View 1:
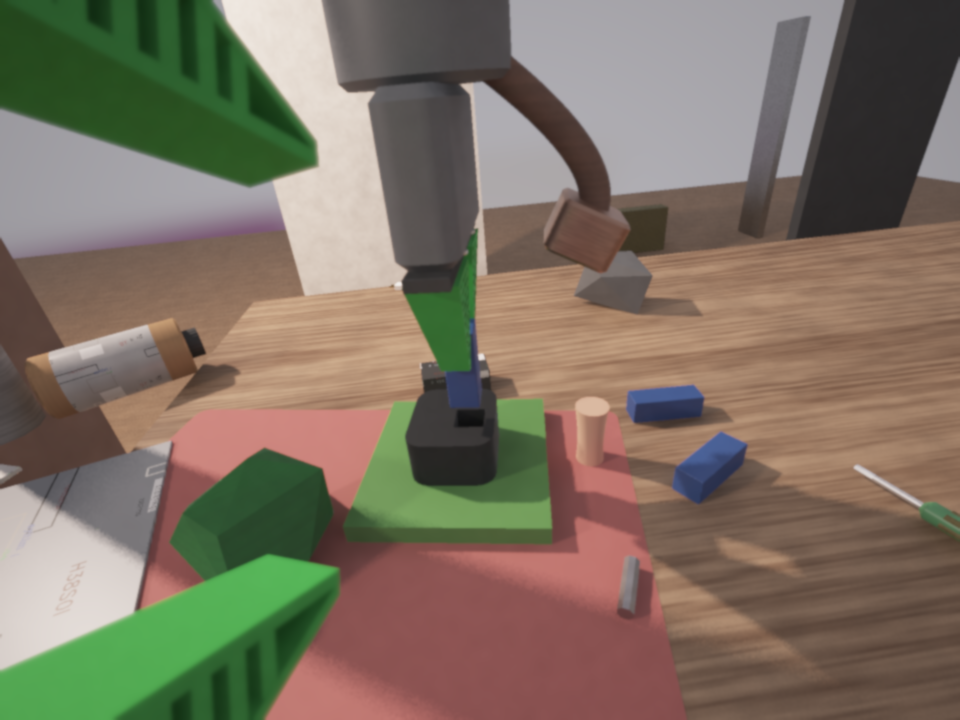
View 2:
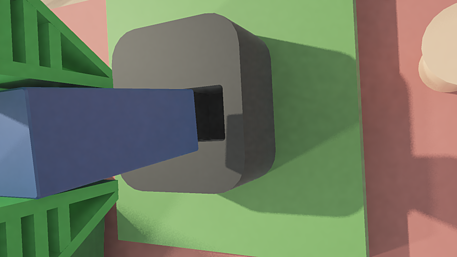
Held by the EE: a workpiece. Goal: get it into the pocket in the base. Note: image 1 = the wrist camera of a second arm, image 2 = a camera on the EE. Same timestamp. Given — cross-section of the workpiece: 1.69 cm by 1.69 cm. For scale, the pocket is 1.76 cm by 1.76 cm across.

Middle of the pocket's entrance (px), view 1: x=469, y=418
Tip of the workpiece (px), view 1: x=466, y=398
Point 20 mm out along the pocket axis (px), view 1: x=466, y=389
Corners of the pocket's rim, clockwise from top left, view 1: x=456, y=409, x=485, y=409, x=483, y=427, x=453, y=427
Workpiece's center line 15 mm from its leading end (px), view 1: x=463, y=377
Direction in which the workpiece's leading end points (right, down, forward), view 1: [0.08, 0.83, 0.56]
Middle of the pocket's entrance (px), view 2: x=199, y=114
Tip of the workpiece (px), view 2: x=170, y=121
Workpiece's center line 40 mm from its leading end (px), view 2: x=41, y=139
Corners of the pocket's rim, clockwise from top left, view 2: x=175, y=89, x=222, y=84, x=225, y=140, x=178, y=142
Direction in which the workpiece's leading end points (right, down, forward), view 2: [0.43, -0.10, 0.90]
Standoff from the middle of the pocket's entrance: 15.6 mm
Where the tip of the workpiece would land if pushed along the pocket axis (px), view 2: x=199, y=121
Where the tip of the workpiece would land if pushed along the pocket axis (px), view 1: x=468, y=420
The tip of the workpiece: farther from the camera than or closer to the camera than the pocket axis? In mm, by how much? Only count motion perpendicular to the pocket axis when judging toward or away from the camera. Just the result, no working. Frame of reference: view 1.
Closer, 2.2 mm
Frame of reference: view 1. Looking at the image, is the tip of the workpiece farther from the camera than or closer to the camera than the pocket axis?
Closer
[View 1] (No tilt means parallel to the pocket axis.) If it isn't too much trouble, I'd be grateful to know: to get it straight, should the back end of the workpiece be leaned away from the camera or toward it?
Away
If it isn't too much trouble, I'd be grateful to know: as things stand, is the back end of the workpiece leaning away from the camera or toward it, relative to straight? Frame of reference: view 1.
Toward
